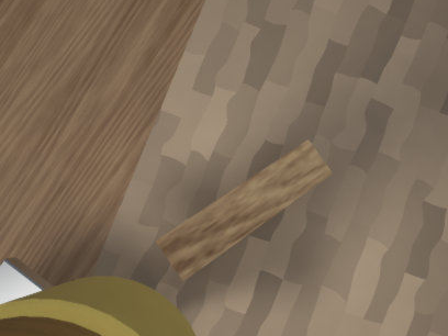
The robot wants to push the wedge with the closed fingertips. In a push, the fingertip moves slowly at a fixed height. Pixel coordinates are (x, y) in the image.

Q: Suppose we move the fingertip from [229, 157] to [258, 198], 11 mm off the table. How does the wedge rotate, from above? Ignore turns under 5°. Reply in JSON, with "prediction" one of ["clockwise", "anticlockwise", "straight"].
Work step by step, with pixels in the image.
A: In the image, it goes mostly down.
The center of mass is at [230, 219].
The push's line passes right of the center of mass.
Pushing down, right of the center of mass, turns it clockwise.
Answer: {"prediction": "clockwise"}
